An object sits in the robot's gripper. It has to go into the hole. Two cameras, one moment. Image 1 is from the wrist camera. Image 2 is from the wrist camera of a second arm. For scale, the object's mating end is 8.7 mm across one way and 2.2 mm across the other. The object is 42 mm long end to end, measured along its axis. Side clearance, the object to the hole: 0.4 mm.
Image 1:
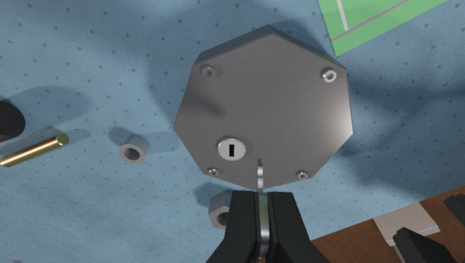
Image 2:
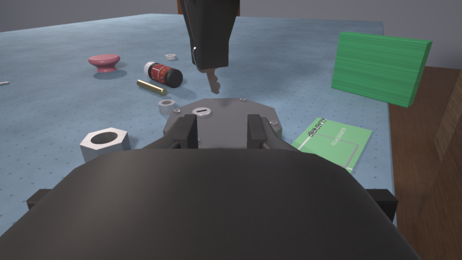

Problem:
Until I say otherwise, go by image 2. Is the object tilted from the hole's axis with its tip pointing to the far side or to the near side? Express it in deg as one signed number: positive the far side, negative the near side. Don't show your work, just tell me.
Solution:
3
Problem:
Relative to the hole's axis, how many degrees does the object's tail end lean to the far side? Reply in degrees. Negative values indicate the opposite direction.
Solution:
-3
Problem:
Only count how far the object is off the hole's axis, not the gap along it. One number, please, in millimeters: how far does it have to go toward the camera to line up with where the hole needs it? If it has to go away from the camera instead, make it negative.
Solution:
-10 mm
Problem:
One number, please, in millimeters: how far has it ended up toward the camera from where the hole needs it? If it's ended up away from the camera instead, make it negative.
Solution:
+10 mm
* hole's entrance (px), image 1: [231, 150]
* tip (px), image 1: [259, 160]
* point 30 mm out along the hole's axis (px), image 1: [229, 189]
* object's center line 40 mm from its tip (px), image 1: [261, 248]
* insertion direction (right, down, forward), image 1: [0.04, -0.56, 0.83]
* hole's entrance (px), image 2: [201, 110]
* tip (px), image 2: [217, 93]
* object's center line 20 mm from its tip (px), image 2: [211, 71]
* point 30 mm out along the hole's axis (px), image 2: [199, 78]
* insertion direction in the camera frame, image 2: [0.01, 0.89, 0.46]
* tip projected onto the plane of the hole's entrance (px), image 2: [218, 114]
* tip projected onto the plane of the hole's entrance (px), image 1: [256, 137]
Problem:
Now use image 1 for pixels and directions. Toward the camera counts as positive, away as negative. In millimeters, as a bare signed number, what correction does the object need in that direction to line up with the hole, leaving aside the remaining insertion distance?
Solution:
-10
